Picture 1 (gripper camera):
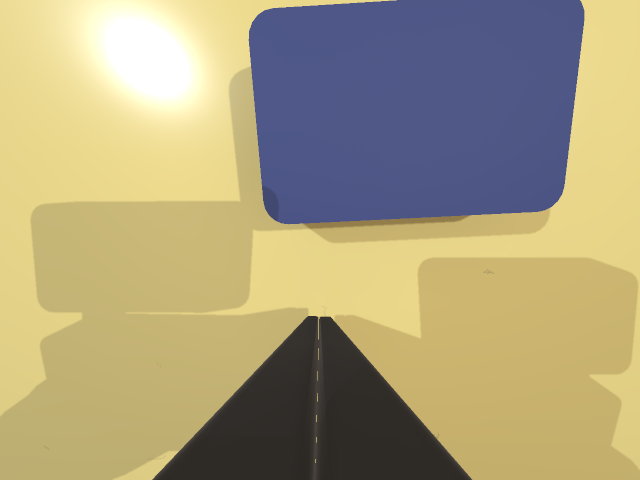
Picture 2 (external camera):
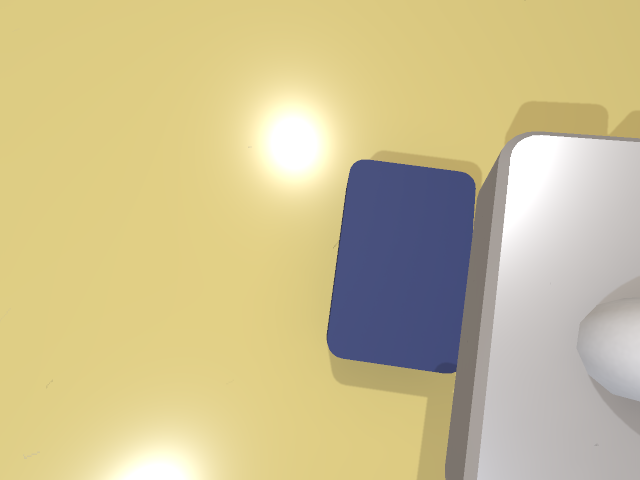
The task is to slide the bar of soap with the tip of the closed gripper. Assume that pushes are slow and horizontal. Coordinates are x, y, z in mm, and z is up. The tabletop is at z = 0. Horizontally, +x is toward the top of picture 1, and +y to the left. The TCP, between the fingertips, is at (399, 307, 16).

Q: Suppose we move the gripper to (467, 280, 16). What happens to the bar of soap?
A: It slides along with almost no turn.

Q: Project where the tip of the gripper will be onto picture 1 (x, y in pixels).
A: (407, 127)

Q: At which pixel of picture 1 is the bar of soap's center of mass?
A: (400, 125)

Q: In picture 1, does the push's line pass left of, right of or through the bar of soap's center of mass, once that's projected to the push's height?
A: Through it
